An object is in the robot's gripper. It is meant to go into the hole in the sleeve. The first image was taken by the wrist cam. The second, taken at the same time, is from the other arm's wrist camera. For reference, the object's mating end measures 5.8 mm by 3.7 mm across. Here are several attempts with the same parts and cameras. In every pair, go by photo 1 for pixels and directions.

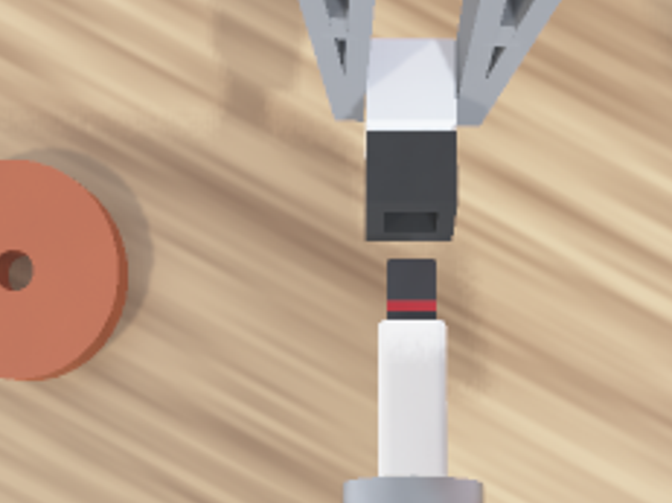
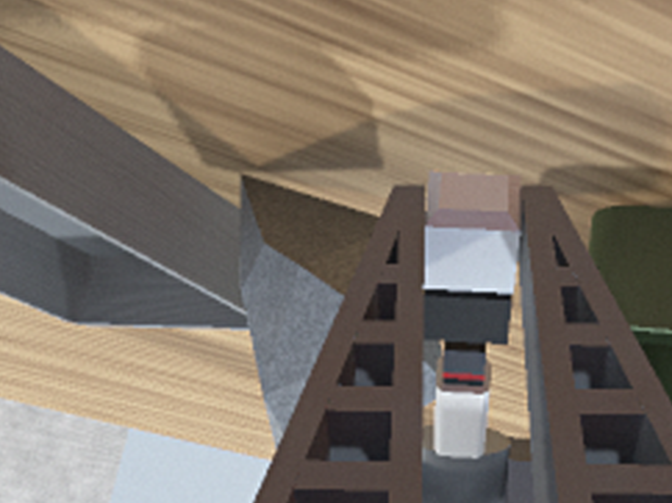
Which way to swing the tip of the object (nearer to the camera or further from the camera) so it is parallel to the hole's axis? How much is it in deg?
0 degrees

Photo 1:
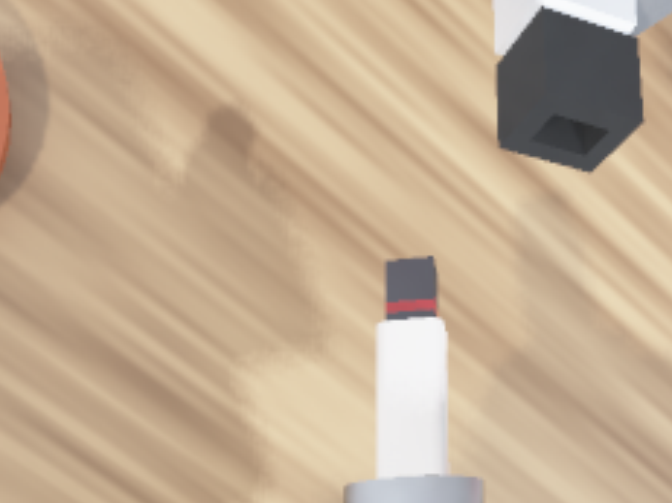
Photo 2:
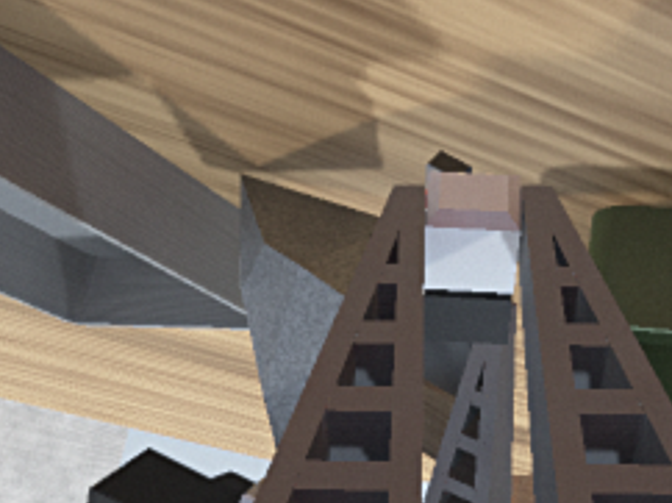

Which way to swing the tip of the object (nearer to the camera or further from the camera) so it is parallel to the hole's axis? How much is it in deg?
Further, 1 degree

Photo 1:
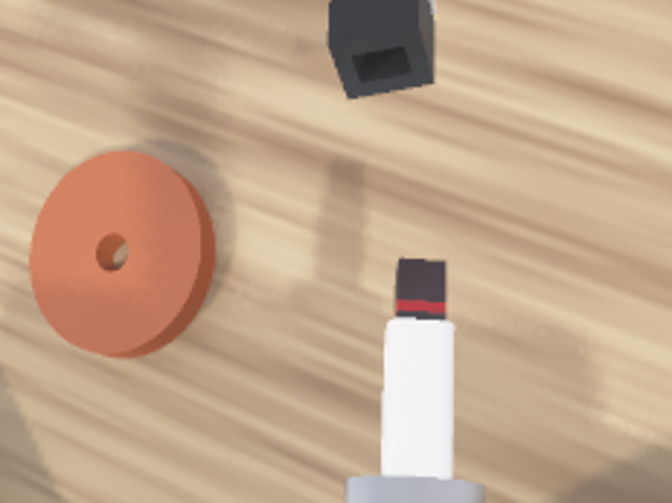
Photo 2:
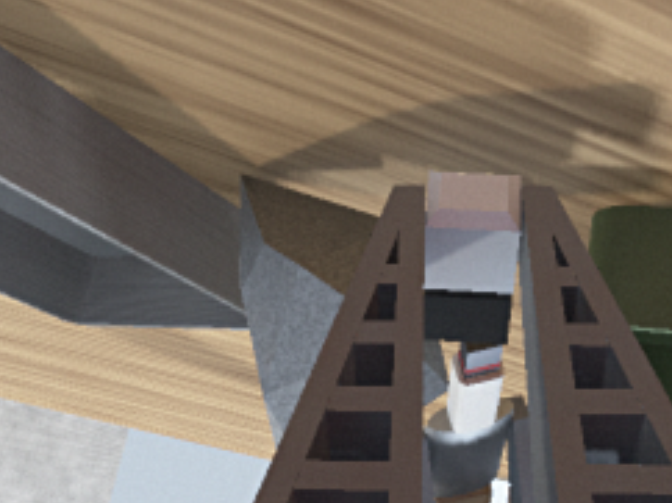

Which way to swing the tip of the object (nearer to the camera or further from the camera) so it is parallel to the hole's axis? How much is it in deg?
Further, 6 degrees

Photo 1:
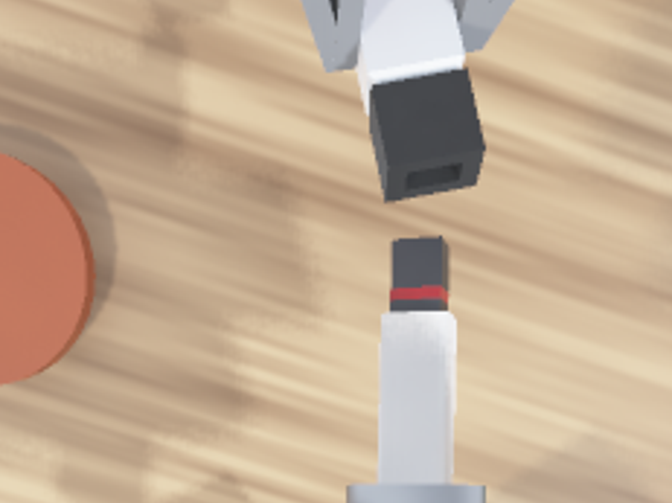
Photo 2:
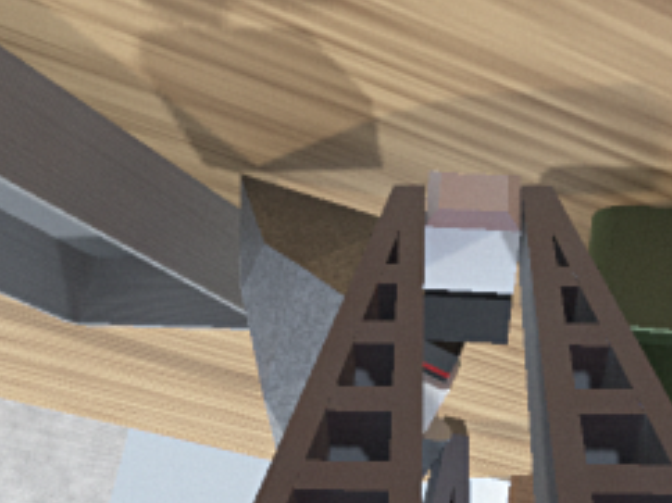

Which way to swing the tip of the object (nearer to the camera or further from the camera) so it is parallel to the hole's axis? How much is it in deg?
Further, 4 degrees

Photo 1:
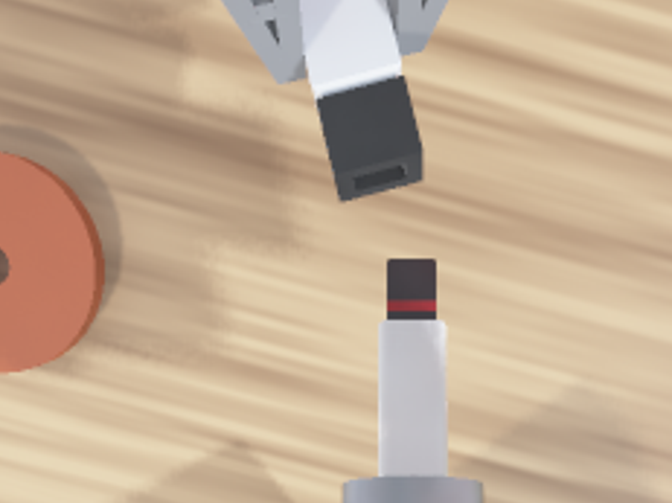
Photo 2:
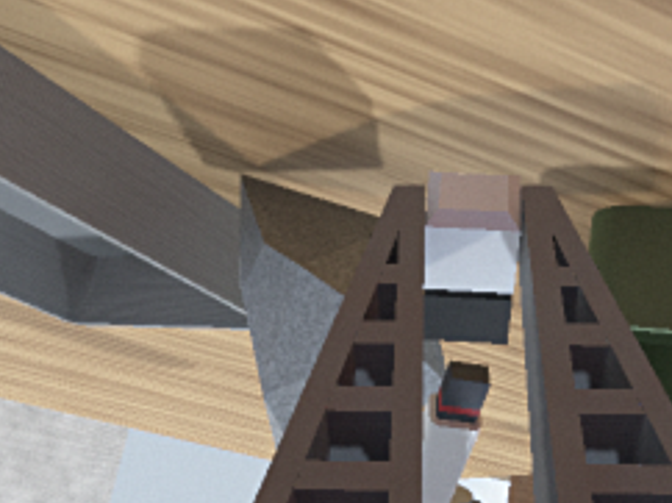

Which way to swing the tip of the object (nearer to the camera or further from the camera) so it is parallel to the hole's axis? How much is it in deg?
Nearer, 13 degrees
